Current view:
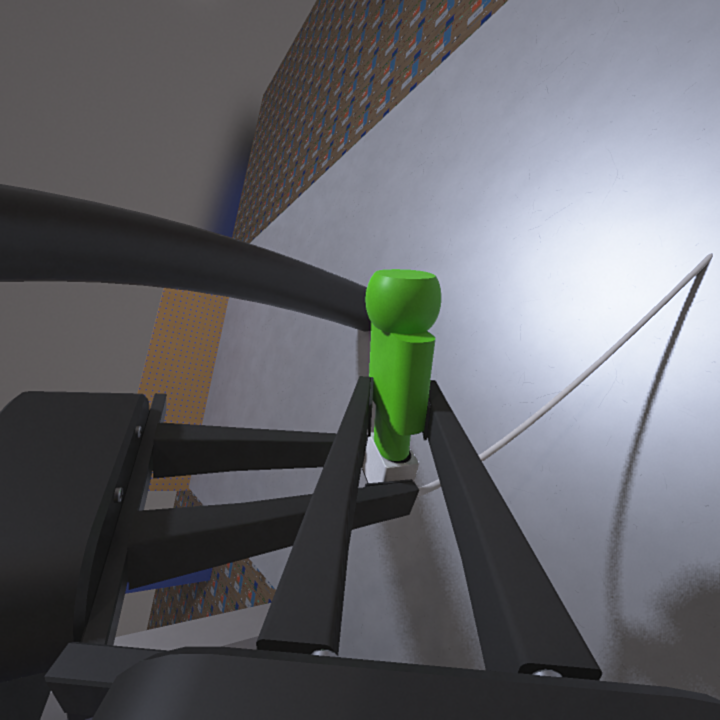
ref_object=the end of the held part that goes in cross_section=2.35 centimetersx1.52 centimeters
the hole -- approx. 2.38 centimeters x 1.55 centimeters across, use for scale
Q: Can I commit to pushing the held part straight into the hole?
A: No. Swing the held part's rear end 7° right, pivoting on its leading end. Shift the held part 1.3 mm right and 1.6 mm to the far side. Then push it straight in.
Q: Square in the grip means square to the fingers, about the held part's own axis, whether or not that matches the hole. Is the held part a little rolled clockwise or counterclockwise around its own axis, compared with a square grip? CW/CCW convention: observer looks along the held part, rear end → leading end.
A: counterclockwise
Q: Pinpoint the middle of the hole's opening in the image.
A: (393, 447)
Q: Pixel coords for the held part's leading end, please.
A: (390, 446)
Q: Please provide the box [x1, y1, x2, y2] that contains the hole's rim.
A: [375, 433, 411, 463]
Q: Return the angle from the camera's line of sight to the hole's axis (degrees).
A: 53°
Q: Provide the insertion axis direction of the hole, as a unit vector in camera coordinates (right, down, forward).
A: [-0.15, 0.90, 0.41]
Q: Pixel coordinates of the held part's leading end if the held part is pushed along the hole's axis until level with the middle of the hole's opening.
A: (390, 448)
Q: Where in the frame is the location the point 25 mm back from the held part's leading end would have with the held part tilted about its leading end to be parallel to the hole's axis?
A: (400, 405)
